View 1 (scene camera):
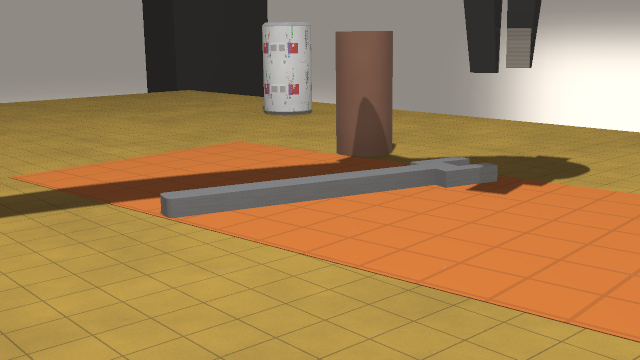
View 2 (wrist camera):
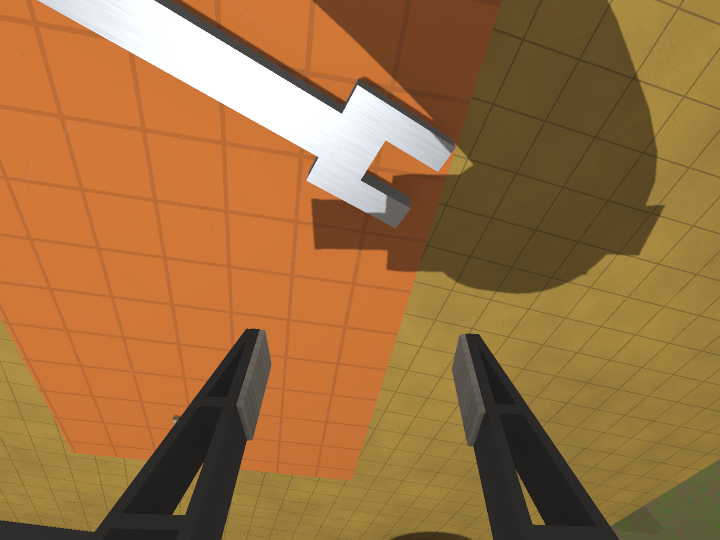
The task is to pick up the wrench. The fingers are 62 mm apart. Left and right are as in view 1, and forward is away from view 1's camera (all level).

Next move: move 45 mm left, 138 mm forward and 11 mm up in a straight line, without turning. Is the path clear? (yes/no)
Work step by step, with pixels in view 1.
Path of the gripper's tip: (502, 70) to (411, 49)
Height above the table: 81 mm to 92 mm
Nothing is in the way.
Answer: yes
